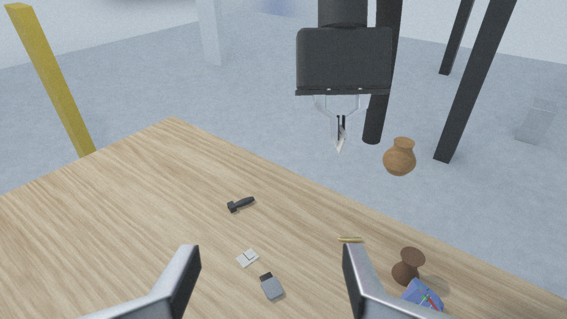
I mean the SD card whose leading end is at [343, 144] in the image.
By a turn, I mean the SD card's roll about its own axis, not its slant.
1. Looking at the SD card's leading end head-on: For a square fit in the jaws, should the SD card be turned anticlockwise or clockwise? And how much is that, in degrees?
anticlockwise, 14 deg

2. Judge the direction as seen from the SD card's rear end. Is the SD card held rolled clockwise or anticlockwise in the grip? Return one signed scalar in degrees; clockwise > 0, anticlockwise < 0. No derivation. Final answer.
-14

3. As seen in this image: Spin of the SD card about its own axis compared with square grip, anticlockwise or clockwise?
clockwise

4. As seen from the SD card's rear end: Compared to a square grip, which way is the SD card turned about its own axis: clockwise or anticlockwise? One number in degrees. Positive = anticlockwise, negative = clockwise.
14
